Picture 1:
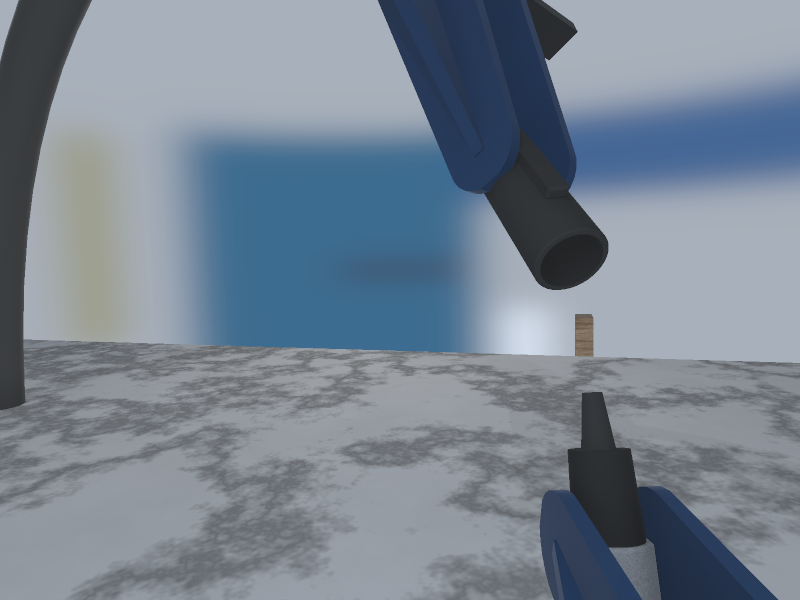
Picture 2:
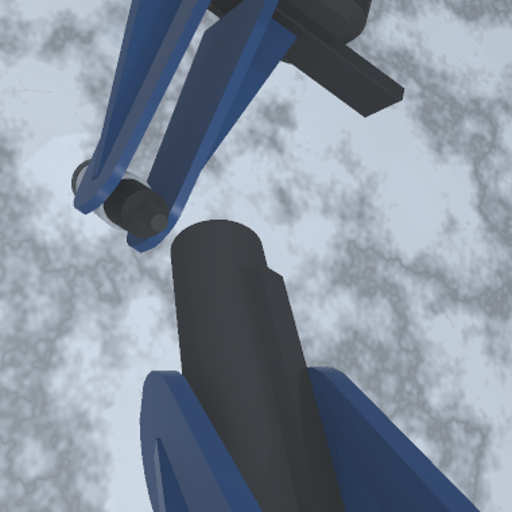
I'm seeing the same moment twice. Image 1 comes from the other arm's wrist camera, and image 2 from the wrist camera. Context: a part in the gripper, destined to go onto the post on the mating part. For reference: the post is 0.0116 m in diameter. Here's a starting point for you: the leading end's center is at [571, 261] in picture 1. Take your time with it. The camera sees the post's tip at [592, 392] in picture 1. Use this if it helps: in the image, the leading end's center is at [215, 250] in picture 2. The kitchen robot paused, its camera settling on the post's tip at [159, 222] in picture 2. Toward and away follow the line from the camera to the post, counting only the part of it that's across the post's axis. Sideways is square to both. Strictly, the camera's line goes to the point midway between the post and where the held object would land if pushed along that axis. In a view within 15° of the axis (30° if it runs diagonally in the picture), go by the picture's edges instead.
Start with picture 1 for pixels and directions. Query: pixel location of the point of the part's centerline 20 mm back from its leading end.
[531, 204]
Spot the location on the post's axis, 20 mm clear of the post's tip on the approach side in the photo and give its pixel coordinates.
[579, 284]
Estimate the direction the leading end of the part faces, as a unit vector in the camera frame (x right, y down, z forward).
[0.20, 0.67, -0.72]
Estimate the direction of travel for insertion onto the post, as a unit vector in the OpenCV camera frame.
[0.03, 0.97, -0.23]
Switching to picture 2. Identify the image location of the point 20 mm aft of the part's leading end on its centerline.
[233, 352]
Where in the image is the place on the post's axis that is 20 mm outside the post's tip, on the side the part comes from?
[195, 245]
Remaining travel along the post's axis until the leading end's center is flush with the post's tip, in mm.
24.3 mm
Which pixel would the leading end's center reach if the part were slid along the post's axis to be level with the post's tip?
[168, 222]
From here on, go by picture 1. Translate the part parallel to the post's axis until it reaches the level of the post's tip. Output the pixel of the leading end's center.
[586, 392]
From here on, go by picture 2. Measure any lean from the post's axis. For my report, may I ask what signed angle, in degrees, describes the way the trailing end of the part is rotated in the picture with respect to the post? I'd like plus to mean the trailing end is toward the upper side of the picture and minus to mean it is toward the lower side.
-34.2°
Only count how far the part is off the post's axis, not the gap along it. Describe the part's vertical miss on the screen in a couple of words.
Too far up
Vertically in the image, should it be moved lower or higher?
Lower
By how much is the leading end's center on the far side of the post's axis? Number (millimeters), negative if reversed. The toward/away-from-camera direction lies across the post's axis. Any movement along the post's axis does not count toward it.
1.5
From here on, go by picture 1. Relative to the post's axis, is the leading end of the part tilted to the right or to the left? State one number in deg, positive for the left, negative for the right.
-20.2
